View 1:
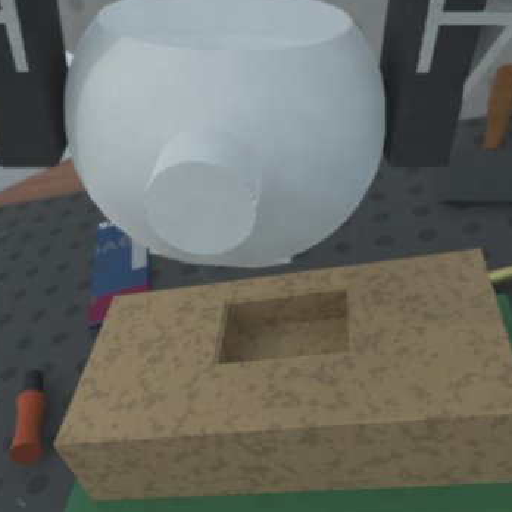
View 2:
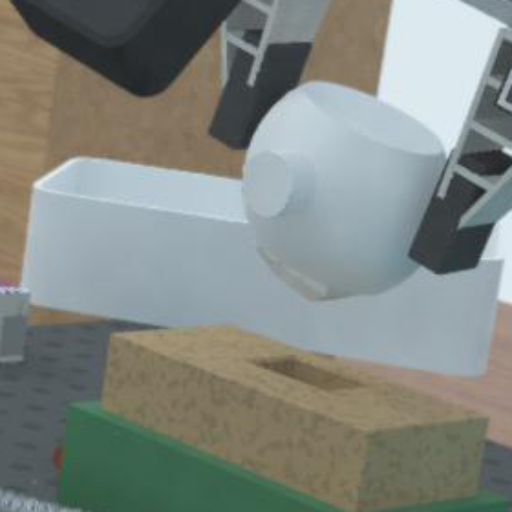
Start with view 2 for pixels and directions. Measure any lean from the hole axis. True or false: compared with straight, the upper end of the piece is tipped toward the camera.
True
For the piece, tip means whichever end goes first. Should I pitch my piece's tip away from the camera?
No.
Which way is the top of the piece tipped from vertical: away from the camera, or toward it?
toward
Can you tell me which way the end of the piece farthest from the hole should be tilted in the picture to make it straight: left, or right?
Left
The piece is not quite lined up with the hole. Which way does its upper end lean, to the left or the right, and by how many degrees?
To the right, 12°
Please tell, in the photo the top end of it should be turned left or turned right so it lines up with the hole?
left
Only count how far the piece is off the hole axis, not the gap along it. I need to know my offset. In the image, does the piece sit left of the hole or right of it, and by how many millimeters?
Left of it, 5.1 mm
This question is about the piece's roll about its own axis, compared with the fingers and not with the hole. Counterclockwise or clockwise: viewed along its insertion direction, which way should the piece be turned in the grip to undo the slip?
It should be turned counterclockwise in the grip.
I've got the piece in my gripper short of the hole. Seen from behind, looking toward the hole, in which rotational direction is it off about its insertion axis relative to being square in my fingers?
Clockwise
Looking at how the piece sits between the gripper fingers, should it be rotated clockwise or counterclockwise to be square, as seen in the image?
Counterclockwise
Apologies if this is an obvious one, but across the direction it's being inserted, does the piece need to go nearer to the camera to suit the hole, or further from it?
nearer
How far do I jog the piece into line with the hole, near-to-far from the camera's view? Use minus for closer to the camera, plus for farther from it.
-6.5 mm
